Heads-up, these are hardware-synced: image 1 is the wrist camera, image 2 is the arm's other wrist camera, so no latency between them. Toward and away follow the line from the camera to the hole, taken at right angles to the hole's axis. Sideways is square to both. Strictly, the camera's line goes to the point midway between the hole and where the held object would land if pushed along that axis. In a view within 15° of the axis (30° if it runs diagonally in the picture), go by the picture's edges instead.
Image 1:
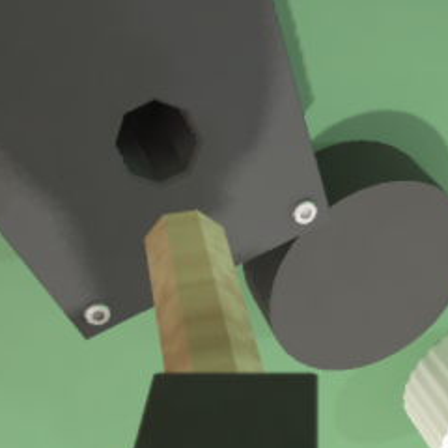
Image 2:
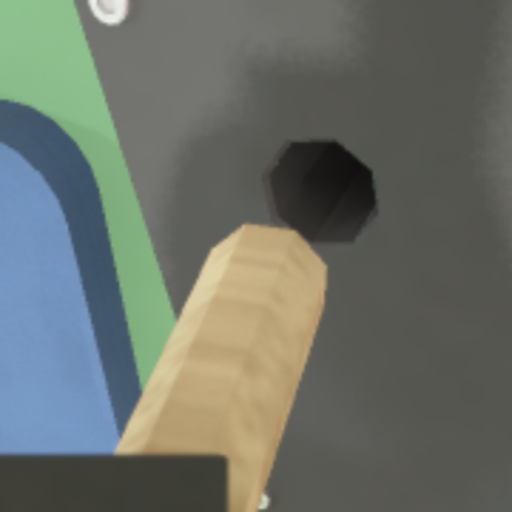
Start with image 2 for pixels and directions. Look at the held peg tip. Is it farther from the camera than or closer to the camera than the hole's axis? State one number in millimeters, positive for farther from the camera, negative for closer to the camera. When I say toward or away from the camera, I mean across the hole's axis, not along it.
-5.2

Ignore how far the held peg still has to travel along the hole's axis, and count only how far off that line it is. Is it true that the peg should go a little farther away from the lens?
Yes

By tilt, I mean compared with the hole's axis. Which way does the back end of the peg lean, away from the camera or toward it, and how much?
Toward the camera, 5 degrees.

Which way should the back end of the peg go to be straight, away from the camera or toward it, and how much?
Away from the camera, 5 degrees.

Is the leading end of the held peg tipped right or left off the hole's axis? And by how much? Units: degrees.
left, 7°

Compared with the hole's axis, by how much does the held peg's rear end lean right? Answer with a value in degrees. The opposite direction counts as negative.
7
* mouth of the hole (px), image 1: (158, 144)
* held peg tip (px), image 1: (186, 245)
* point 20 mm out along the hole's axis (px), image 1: (189, 202)
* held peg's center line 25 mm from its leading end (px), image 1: (210, 355)
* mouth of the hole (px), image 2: (321, 197)
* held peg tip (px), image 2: (268, 277)
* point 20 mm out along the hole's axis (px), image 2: (261, 287)
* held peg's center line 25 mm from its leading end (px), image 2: (205, 436)
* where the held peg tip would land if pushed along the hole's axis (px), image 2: (342, 165)
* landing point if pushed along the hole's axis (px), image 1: (150, 172)
